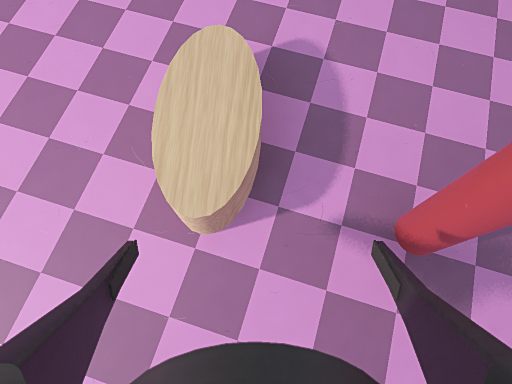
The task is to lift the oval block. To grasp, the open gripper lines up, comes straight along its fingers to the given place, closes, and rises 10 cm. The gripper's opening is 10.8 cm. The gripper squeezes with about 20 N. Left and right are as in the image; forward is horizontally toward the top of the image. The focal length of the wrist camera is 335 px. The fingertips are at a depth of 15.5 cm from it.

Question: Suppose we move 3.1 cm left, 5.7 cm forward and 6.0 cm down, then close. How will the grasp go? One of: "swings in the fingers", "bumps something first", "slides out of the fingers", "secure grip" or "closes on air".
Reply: secure grip

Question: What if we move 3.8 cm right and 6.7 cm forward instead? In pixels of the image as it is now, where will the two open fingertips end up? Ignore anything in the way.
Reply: (225, 120) and (429, 121)

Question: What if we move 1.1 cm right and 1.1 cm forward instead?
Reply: (164, 223) and (392, 224)

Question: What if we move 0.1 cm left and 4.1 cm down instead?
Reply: (160, 260) and (347, 260)

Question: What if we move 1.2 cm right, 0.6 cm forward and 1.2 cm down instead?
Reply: (170, 238) and (386, 238)
